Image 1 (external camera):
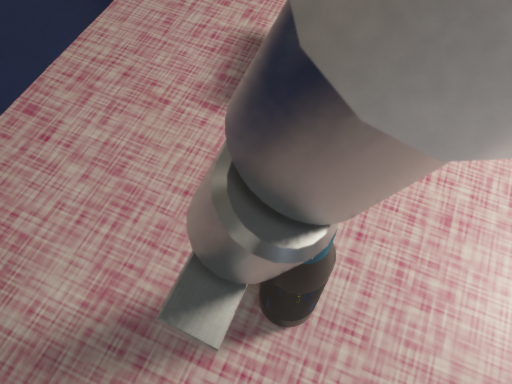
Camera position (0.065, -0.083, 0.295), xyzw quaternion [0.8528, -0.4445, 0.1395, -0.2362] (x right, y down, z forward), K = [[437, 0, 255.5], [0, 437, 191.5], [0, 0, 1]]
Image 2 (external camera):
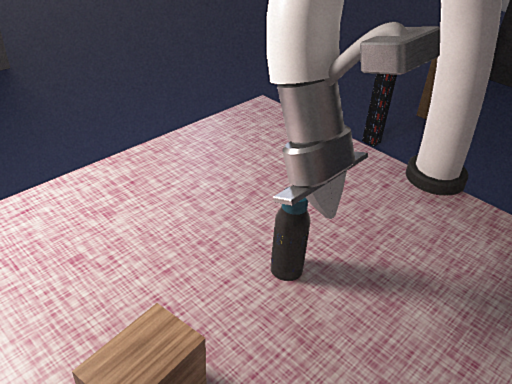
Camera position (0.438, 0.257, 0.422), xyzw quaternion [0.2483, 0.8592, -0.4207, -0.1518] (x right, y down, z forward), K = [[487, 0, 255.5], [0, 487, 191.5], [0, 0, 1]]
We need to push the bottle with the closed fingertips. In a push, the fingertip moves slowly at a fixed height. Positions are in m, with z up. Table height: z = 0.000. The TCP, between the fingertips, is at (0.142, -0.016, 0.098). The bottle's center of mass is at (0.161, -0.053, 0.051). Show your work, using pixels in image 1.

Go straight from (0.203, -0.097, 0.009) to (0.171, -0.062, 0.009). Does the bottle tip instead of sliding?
Center of mass: (294, 271)
Path: (373, 282) to (307, 292)
The push is 0.009 m up, and the edge of the base is 0.019 m past the center of mass.
Tipping takes table friction over about 2.1, and most tables have less.
Answer: No
